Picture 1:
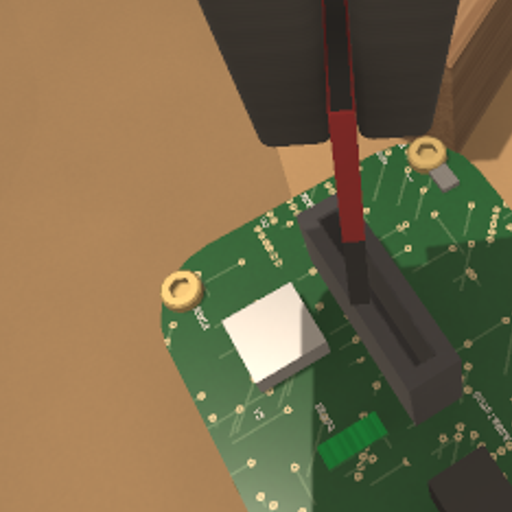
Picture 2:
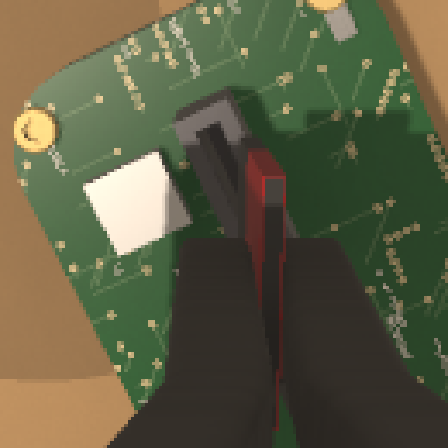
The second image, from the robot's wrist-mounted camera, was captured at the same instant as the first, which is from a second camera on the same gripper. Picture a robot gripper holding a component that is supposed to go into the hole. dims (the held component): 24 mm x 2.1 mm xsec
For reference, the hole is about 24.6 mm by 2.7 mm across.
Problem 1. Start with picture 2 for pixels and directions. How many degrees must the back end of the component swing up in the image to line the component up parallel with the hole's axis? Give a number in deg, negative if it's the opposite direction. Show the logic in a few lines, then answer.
Leading end at (246,241)
30 mm back along its center line: (268,301)
If it were straight, that would be at (245,311)
The difference has a component of 10.6 px up in the image
At about 10.38 px/mm, that's 10.6 / 10.38 = 1.0 mm
Its back end leans asin(1.0 / 30) = 2° that way, so its leading end points down in the image
Final answer: -2
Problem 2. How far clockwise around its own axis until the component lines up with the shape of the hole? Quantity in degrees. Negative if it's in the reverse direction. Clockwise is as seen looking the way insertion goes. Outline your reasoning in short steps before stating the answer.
Across its leading end, its midline runs from (236,241) to (255,241)
Matched to the hole, that would run from (237,245) to (254,237)
So it's rolled about 26° clockwise
Final answer: -26
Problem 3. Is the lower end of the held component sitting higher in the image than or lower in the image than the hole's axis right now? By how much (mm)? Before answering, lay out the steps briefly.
Leading end at (246,241), hole at (249,216)
Gap along the axis ≈ 17.6 mm
Pushed straight in, it lands at (246,210)
Its miss has a component of 6.1 px up in the image
Scale that way ≈ 7.8 px/mm
Offset = 6.1 / 7.8 = 0.8 mm
Final answer: higher, 0.8 mm
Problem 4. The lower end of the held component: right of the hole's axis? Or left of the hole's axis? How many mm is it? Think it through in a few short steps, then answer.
Leading end at (246,241), hole at (249,216)
Gap along the axis ≈ 17.6 mm
Pushed straight in, it lands at (246,210)
Its miss has a component of 3.6 px left
Scale that way ≈ 7.96 px/mm
Offset = 3.6 / 7.96 = 0.5 mm
Final answer: left, 0.5 mm
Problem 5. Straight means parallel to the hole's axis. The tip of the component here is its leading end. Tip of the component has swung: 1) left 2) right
1
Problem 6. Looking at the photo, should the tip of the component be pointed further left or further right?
It should be pointed further right.
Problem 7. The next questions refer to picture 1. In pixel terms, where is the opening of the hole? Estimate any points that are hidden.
(373,283)
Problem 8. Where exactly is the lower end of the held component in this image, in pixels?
(353,209)
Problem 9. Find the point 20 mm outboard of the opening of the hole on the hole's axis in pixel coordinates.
(355,204)
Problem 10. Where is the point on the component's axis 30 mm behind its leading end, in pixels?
(336,17)
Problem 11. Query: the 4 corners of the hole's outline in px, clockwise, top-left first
(319,219), (336,209), (434,353), (415,365)
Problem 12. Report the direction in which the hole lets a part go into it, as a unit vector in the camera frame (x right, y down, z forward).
[0.06, 0.53, 0.85]
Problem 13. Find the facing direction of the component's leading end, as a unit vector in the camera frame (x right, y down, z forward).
[0.00, 0.57, 0.82]
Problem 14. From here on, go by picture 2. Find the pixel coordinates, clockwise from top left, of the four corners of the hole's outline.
(197,133), (217,123), (300,298), (280,306)
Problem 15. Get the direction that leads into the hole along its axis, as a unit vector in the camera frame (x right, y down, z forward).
[0.07, -0.26, 0.96]
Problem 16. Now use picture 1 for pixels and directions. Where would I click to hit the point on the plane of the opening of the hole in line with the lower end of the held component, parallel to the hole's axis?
(369,278)
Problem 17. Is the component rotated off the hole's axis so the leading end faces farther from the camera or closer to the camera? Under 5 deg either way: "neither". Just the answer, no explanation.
neither
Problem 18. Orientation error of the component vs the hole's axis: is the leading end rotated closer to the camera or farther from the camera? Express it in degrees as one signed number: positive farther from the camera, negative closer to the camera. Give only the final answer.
-1
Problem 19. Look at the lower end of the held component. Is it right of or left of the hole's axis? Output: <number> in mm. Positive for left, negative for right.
0.4
